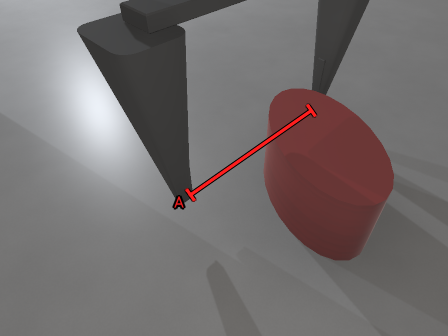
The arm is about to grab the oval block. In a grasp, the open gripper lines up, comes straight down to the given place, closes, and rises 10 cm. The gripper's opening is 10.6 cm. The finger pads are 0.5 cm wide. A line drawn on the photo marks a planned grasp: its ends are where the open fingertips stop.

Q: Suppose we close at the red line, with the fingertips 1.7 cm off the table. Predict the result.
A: It slips out as the fingers close.
